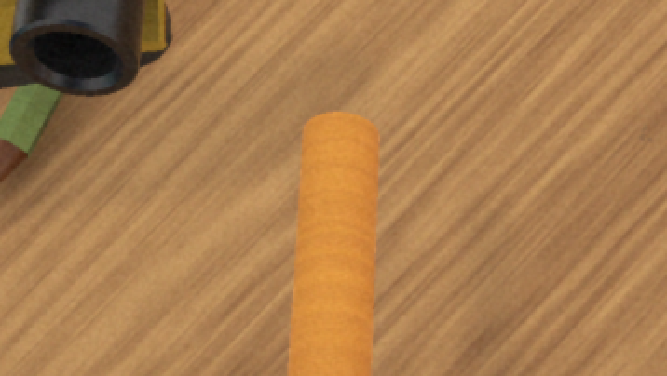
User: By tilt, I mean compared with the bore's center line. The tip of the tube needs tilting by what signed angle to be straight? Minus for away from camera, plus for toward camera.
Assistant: +2°
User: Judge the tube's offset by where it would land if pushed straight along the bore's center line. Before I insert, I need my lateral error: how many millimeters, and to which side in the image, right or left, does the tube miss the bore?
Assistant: 31 mm, right
